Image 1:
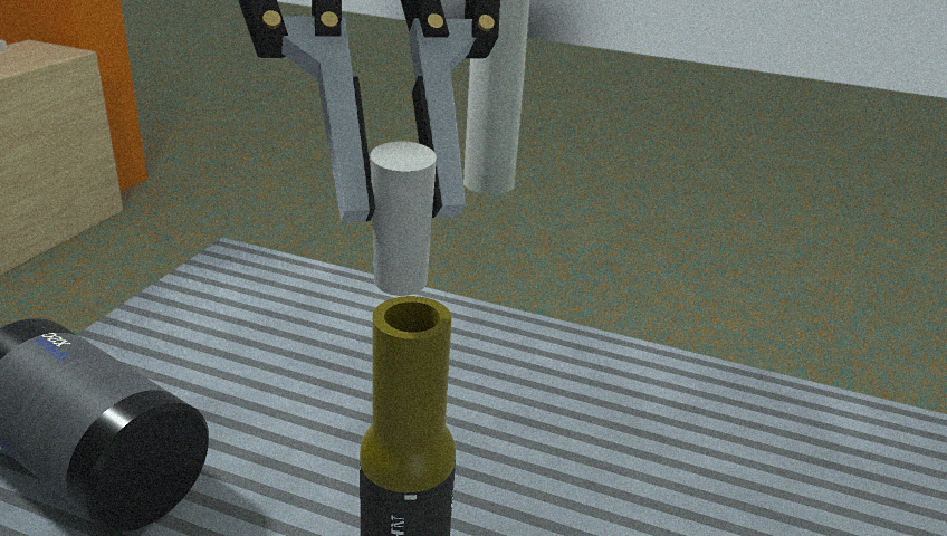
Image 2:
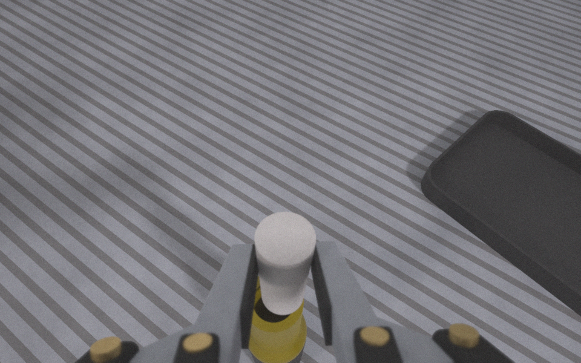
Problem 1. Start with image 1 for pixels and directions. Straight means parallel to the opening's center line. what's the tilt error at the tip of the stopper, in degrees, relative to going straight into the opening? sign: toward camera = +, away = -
-6°

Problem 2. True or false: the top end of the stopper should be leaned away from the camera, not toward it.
True

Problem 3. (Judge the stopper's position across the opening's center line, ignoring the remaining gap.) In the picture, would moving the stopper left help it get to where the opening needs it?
No
